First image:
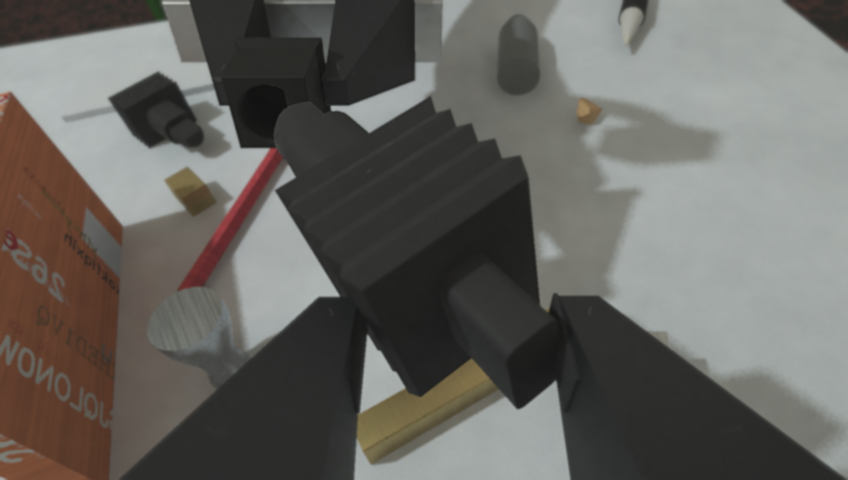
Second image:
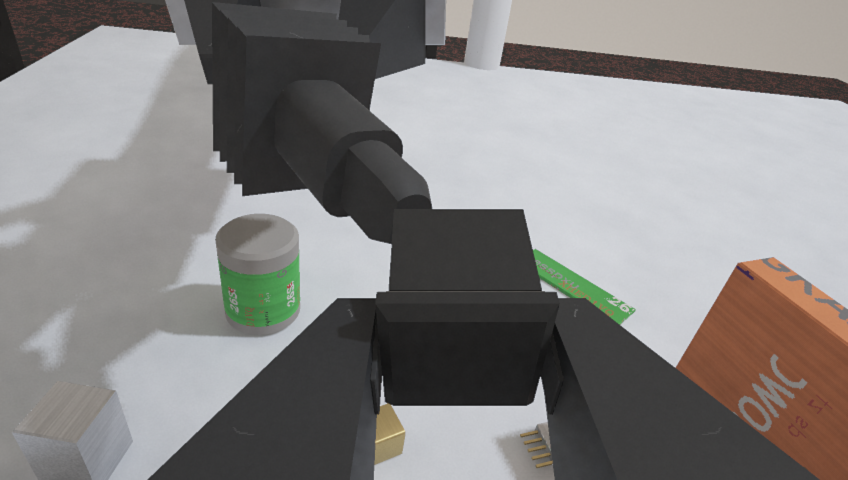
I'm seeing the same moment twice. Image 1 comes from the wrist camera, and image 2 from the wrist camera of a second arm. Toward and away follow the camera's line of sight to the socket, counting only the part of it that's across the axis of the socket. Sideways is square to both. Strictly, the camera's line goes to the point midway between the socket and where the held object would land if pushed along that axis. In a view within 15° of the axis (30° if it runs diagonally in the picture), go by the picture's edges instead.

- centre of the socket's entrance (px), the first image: (270, 114)
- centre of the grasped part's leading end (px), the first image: (297, 125)
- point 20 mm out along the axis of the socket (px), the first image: (253, 154)
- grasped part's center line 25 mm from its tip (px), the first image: (340, 168)
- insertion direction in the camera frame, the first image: [-0.01, -0.67, 0.74]
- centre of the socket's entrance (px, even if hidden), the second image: (455, 254)
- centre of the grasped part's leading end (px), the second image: (407, 220)
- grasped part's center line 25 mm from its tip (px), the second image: (349, 160)
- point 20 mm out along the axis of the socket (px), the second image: (451, 190)
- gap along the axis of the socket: 8.2 mm
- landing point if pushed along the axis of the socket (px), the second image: (406, 248)
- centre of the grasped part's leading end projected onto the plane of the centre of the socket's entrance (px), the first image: (302, 110)
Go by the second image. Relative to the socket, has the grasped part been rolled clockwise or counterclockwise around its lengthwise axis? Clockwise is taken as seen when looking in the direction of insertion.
counterclockwise
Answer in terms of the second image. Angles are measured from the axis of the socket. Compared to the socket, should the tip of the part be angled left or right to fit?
Left.
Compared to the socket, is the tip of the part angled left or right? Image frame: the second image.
Right.
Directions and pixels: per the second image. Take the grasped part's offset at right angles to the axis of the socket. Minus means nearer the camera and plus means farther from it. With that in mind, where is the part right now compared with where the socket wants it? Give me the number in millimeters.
-1.6 mm
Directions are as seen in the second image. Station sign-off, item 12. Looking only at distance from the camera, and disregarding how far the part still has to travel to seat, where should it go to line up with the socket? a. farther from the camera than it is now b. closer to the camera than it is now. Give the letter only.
a
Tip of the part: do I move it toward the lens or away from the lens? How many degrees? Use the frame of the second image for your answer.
Toward the lens, 2°
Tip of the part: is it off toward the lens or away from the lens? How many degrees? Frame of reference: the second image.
Away from the lens, 2°
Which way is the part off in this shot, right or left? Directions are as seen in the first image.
It's off to the right.
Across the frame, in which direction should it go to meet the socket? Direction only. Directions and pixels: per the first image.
left
